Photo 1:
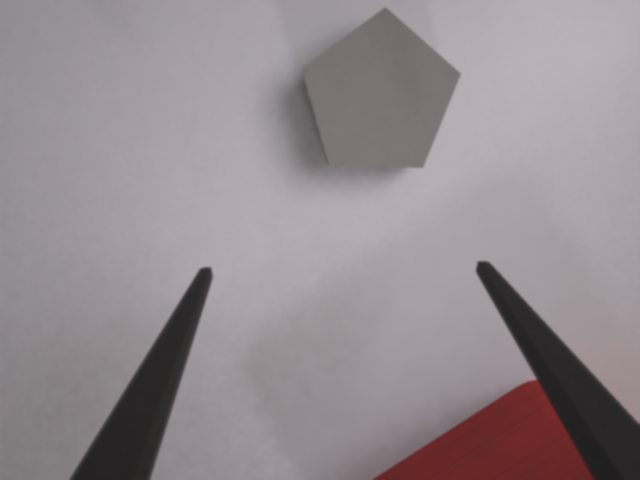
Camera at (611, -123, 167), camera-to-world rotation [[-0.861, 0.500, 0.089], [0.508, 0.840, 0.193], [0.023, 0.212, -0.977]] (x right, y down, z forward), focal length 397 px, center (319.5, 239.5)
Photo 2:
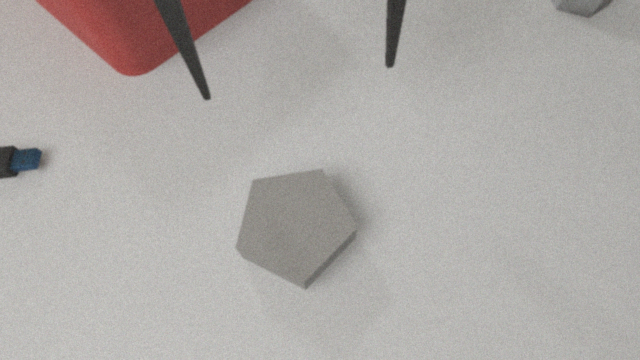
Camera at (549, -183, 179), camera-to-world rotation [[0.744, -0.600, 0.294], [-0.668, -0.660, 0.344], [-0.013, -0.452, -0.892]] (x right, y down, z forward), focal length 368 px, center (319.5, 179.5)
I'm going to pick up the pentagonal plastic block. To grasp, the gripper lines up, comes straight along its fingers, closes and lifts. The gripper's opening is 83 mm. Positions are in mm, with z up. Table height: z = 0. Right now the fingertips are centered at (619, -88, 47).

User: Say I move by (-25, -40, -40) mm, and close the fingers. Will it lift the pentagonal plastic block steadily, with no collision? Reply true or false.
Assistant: true

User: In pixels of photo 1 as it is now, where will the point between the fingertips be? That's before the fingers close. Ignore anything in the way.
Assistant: (342, 123)

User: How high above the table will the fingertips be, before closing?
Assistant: 7 mm

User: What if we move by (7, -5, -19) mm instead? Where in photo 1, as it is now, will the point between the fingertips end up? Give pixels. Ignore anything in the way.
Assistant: (317, 250)

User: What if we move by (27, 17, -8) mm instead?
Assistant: (299, 342)

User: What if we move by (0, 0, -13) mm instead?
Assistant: (341, 257)

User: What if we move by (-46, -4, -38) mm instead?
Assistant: (434, 176)

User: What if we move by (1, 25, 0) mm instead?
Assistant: (380, 333)

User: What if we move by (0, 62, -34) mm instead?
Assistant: (410, 365)

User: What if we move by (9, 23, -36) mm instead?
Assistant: (347, 300)
